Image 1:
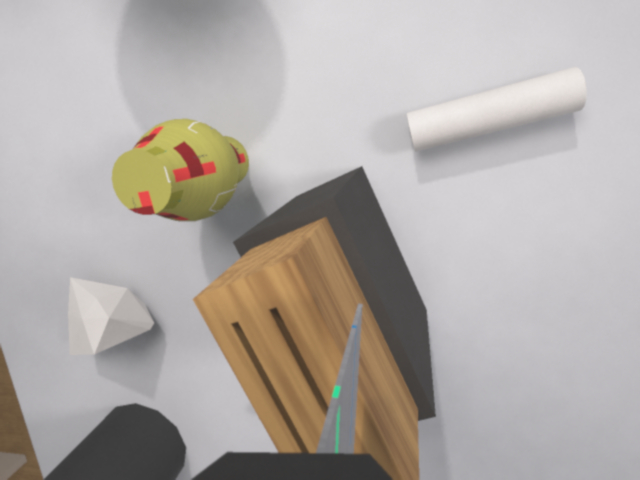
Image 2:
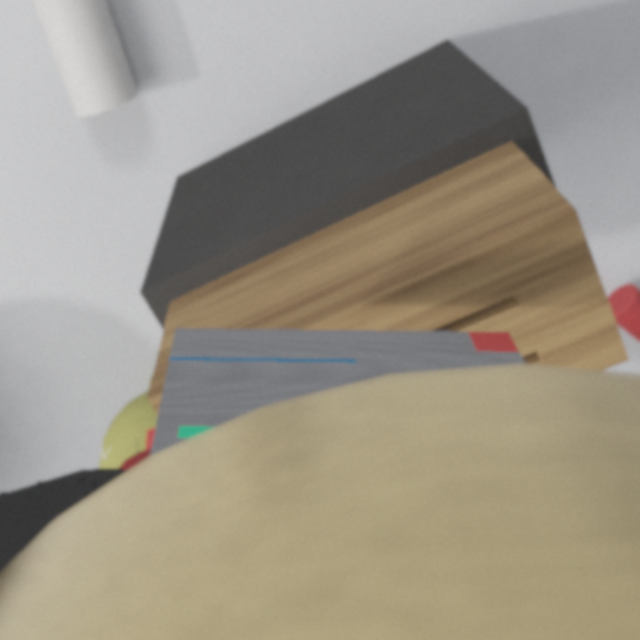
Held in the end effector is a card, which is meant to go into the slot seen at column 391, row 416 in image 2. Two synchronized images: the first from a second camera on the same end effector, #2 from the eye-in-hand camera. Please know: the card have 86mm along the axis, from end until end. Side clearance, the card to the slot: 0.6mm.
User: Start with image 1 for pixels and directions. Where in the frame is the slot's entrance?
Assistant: (281, 409)
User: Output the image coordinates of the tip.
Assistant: (354, 405)
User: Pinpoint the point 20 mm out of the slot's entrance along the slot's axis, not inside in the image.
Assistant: (255, 469)
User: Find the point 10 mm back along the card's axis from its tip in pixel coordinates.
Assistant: (348, 436)
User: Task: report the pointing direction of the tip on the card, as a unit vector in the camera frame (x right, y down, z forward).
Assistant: [0.20, -0.28, 0.94]
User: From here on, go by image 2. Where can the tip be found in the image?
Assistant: (341, 332)
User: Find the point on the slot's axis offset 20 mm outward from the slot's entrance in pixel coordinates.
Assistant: (406, 483)
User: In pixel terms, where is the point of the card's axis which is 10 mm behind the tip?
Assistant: (346, 361)
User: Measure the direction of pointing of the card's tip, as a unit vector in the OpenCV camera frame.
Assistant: [0.02, -0.48, 0.88]
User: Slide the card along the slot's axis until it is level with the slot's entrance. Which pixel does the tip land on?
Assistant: (338, 314)
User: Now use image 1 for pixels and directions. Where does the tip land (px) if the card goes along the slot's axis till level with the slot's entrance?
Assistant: (358, 387)
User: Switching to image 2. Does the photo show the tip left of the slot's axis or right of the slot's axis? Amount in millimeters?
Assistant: left, 5.5 mm
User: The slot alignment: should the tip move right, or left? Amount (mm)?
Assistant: right, 5.5 mm
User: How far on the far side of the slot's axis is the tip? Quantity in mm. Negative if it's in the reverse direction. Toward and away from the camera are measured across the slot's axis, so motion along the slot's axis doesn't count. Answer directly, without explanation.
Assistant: -22.2
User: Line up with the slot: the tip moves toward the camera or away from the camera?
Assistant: away
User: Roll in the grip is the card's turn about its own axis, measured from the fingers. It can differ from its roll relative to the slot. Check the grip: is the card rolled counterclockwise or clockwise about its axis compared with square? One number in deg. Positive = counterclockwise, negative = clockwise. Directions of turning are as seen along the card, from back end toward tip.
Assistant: -0.9
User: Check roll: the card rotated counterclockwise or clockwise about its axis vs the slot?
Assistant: clockwise
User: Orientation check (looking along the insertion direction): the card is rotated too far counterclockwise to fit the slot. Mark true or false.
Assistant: False
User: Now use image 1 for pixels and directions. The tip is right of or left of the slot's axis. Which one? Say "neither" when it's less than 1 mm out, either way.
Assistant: right
